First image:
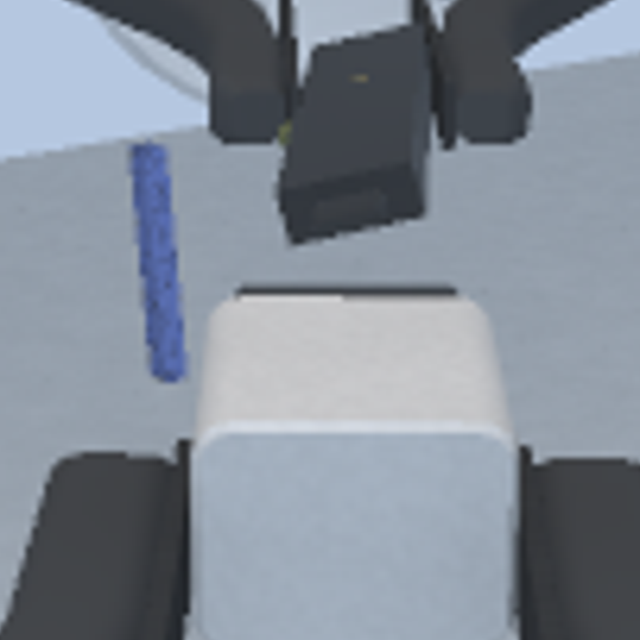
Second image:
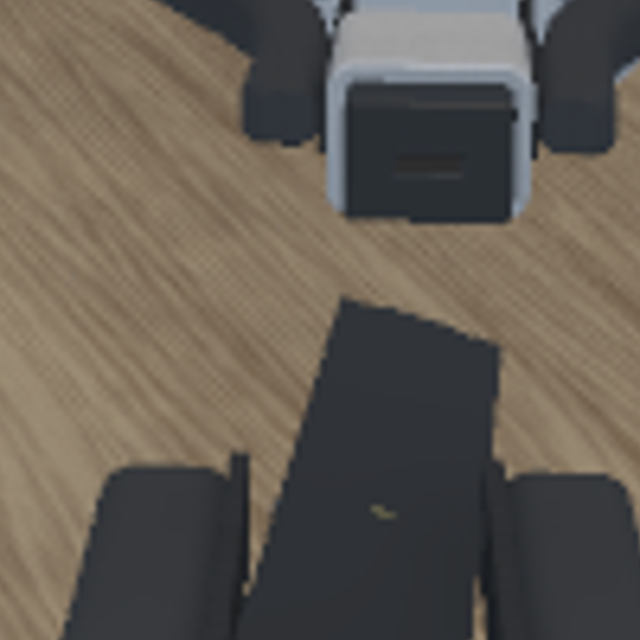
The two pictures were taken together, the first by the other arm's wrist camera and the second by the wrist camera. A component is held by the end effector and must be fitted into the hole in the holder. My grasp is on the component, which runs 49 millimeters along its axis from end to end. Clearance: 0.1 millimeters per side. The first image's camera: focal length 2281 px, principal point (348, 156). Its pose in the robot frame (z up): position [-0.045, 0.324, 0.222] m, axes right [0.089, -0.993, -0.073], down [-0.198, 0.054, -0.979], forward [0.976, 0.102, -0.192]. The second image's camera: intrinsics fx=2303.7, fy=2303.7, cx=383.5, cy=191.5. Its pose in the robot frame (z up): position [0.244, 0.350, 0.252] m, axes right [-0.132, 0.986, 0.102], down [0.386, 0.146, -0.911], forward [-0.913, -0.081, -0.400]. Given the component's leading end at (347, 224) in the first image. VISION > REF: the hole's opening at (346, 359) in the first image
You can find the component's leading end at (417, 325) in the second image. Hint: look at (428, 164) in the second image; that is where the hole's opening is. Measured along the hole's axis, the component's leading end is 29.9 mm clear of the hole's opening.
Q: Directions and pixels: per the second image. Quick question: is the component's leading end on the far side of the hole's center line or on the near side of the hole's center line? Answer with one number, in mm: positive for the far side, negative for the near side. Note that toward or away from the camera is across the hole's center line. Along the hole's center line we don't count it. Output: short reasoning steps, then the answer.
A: The second image: leading end at (417, 325), hole at (428, 164)
The first image: leading end at (347, 224), hole at (346, 359)
Let g be the gap along the axis, d the offset away from the second image's camera, and s the offset to the right in the second image
s ≈ -0.6 mm
In the second image it looks 10.3 mm out along the axis: 0.29 g + 0.96 d + 0.01 s = 10.3
In the first image it looks 9.7 mm out along the axis: 0.38 g - 0.92 d + 0.06 s = 9.7
Solving: g = 29.8 mm, d = 1.7 mm
Answer: 1.7
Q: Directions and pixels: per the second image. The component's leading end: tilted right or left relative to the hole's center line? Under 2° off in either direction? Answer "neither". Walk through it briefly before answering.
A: Leading end at (417, 325)
30 mm back along its center line: (374, 532)
If it were straight, that would be at (412, 535)
The difference has a component of 38.8 px left
At about 19.55 px/mm, that's 38.8 / 19.55 = 2.0 mm
Its tail end leans asin(2.0 / 30) = 4° that way, so its leading end points right
Answer: Right
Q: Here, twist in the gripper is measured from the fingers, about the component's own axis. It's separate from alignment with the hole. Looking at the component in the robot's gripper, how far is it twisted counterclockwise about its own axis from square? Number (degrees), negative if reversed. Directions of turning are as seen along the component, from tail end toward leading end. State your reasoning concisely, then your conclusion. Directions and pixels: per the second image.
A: Across its leading end, its midline runs from (380, 314) to (453, 336)
Square in the fingers, that would run from (379, 323) to (455, 327)
So it's rolled about 15° clockwise
Answer: -15
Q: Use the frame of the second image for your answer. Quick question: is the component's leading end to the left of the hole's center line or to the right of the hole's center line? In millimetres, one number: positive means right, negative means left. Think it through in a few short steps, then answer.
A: Leading end at (417, 325), hole at (428, 164)
Gap along the axis ≈ 29.9 mm
Pushed straight in, it lands at (420, 184)
Its miss has a component of 7.9 px left
Scale that way ≈ 13.19 px/mm
Offset = 7.9 / 13.19 = 0.6 mm
Answer: -0.6
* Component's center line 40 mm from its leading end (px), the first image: (369, 80)
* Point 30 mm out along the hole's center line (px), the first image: (339, 202)
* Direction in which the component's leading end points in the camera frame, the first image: [-0.05, 0.29, -0.95]
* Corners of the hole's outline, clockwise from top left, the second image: (395, 152), (462, 154), (461, 175), (395, 173)
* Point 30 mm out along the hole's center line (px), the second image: (427, 301)
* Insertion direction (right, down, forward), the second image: [0.02, -0.30, 0.95]
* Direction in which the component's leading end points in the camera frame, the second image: [0.09, -0.30, 0.95]
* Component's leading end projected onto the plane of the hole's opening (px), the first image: (356, 385)
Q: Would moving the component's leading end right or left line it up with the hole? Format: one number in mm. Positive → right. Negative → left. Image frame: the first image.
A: -0.5
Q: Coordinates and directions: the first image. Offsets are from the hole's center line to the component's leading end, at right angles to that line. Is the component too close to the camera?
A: No.
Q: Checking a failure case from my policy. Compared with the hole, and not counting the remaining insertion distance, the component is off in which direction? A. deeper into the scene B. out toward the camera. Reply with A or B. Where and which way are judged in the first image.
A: A
